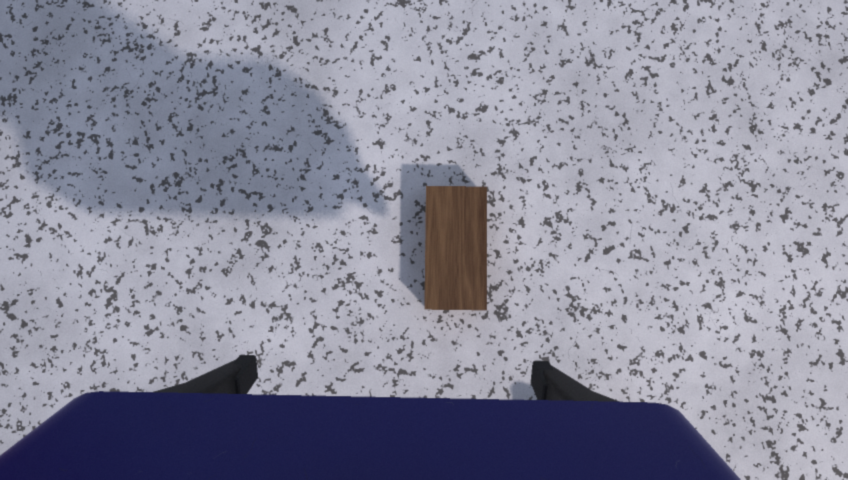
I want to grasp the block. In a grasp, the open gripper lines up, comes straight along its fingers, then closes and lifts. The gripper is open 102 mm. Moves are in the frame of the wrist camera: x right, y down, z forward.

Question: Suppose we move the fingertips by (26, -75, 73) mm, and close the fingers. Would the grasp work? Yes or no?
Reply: Yes

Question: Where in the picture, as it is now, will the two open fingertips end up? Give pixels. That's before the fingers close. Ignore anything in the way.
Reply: (359, 189) and (543, 192)

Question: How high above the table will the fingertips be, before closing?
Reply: 17 mm
